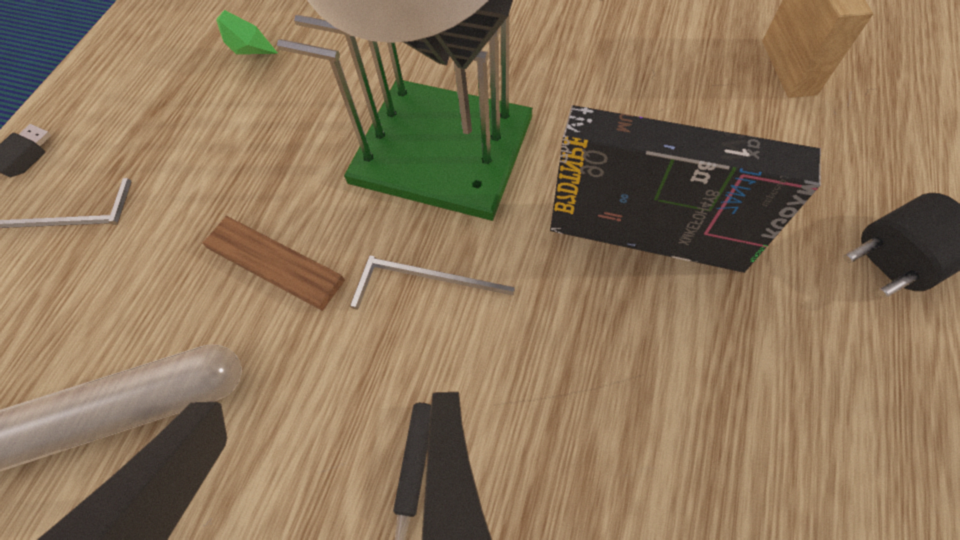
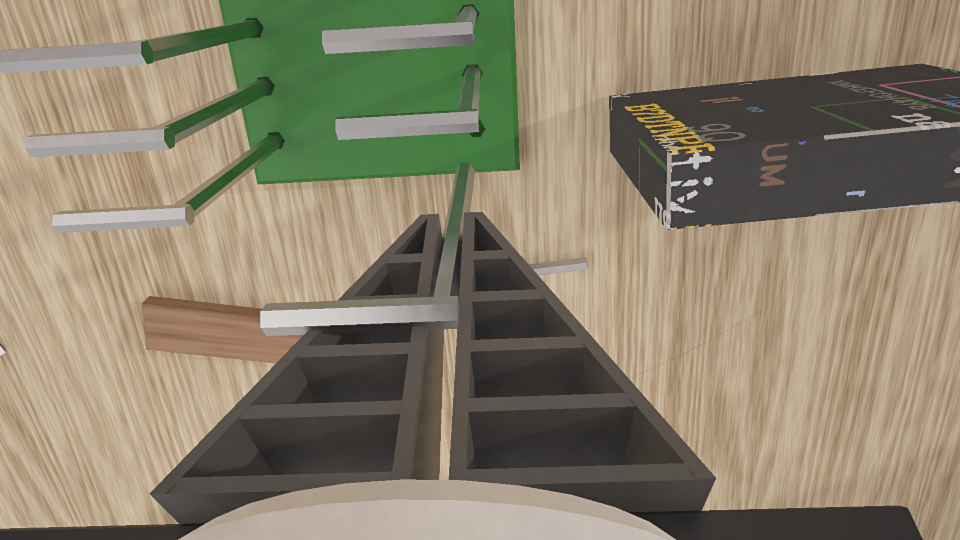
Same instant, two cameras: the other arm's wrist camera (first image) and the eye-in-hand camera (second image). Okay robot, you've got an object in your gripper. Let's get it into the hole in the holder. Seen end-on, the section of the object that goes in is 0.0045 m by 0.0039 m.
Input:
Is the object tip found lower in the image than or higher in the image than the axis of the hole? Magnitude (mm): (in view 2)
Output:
lower, 1 mm

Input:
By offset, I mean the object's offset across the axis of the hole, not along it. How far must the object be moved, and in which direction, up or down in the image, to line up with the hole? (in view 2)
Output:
1 mm up

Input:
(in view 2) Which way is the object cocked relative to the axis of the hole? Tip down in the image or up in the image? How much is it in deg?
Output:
up, 0.1°
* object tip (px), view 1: (467, 130)
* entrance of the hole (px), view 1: (476, 183)
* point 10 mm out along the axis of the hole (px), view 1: (475, 171)
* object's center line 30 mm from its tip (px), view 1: (460, 75)
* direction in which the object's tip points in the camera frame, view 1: [0.07, 0.45, 0.89]
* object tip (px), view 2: (465, 170)
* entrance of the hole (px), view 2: (475, 129)
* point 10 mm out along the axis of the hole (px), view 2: (475, 137)
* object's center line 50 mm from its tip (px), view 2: (451, 256)
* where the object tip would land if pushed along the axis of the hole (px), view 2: (469, 134)
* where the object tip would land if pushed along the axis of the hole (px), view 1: (472, 184)

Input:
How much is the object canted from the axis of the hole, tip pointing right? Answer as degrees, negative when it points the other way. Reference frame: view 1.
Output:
1.1
